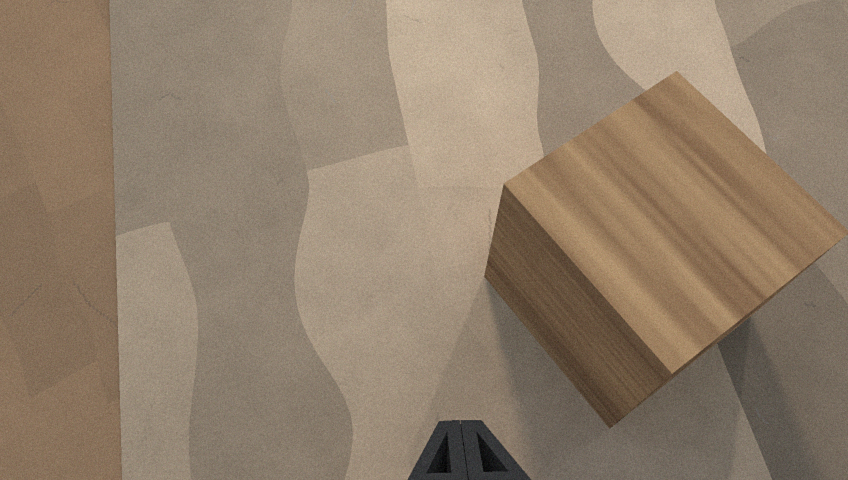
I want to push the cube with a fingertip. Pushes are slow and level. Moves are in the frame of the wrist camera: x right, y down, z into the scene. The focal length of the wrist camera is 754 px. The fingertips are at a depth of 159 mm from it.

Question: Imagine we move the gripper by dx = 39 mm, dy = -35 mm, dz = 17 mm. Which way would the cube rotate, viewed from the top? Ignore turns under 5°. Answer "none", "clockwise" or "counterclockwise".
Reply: none

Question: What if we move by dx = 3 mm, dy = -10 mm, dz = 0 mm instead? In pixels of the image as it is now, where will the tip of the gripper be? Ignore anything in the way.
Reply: (476, 389)

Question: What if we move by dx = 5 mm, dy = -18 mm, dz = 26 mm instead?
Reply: (473, 337)
